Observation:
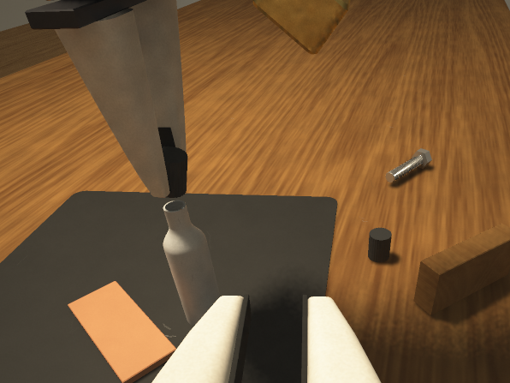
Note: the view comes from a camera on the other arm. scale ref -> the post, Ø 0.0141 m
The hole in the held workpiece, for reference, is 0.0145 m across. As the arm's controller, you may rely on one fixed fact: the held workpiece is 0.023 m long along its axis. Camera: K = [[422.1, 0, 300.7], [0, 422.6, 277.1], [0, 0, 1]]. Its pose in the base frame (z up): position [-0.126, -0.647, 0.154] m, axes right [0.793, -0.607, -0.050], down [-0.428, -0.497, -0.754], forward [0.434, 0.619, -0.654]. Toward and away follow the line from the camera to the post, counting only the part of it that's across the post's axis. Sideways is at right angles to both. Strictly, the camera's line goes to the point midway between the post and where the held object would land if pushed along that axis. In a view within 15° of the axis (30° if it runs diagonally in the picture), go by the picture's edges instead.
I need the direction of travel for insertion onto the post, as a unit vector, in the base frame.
[0.00, 0.00, -1.00]

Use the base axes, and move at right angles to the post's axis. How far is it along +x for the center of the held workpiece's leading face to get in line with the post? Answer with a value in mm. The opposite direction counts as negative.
-1

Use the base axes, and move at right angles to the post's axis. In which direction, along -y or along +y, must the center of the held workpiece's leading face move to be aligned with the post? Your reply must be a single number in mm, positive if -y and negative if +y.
1

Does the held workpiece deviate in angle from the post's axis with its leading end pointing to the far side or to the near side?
Far side

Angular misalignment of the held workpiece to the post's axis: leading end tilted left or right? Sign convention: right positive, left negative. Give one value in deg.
-13.4

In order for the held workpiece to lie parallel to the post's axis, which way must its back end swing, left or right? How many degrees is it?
13.4 degrees left

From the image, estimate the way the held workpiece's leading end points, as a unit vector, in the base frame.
[-0.18, 0.20, -0.96]

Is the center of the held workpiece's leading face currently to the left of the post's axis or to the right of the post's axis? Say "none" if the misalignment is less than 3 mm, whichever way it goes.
none

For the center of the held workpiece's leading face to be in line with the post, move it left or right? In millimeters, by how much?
0 mm

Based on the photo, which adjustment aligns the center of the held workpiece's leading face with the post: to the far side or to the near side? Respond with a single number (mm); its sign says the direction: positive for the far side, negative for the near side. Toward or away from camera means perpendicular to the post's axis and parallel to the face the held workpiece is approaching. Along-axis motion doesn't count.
-1

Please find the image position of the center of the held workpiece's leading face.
[170, 189]

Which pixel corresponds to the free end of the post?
[174, 205]

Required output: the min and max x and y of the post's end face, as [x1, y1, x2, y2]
[163, 199, 185, 211]

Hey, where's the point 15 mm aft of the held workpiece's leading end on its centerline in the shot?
[170, 167]

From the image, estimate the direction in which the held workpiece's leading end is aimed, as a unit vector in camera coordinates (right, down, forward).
[-0.22, 0.71, 0.67]

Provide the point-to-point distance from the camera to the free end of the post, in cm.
27.8 cm

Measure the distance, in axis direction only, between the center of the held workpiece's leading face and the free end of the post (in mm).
11

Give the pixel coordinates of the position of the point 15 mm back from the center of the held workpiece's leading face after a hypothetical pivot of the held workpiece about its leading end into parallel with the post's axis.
[164, 166]

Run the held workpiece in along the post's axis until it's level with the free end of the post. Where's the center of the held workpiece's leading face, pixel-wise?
[175, 204]

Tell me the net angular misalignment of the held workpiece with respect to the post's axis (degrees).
15.5
